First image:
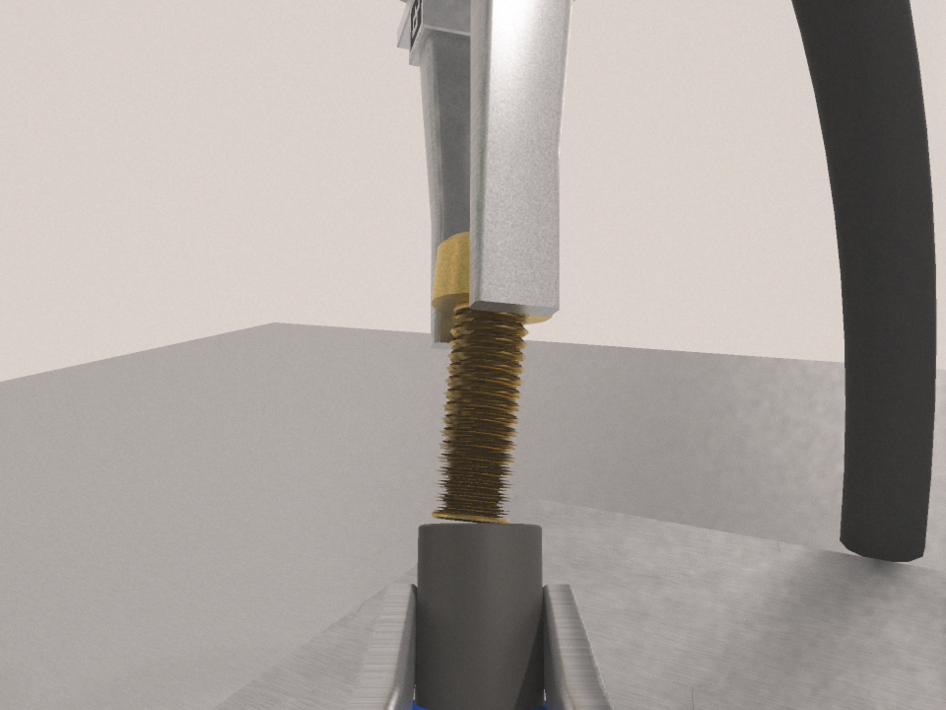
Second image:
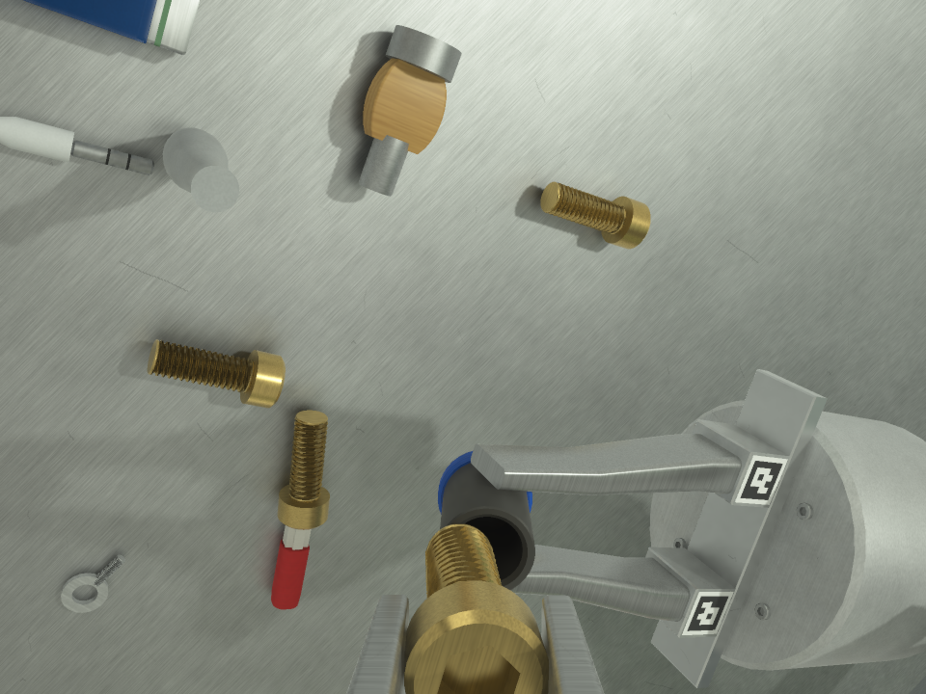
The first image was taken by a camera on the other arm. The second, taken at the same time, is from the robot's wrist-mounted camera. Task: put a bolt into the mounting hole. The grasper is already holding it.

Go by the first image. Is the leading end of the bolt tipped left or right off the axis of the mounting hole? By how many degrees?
left, 6°
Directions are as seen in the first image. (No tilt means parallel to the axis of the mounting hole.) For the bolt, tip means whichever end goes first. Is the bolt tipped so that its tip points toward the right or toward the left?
Its tip points toward the left.
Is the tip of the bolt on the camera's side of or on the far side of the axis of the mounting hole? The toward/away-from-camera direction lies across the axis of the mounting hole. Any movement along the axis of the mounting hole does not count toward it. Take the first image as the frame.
far side
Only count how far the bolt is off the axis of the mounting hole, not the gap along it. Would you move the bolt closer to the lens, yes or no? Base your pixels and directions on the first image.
Yes
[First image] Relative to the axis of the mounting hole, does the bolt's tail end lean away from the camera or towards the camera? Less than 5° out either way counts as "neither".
neither
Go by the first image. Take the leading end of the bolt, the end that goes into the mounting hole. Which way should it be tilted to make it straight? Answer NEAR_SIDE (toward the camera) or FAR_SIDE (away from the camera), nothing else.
NEAR_SIDE
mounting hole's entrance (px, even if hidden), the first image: (480, 525)
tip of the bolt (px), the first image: (470, 521)
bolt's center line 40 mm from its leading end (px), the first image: (490, 321)
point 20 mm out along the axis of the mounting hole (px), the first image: (480, 419)
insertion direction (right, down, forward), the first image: [0.00, 0.97, -0.24]
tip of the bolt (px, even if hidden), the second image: (458, 554)
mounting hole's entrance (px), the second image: (486, 552)
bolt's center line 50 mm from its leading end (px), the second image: (476, 666)
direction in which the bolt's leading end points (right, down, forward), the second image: [-0.06, -0.14, 0.99]
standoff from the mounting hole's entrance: 1.0 mm
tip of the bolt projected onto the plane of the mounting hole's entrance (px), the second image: (458, 552)
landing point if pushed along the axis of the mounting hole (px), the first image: (470, 526)
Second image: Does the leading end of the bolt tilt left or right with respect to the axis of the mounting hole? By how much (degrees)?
left, 5°
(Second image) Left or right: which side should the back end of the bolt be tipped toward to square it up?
Left
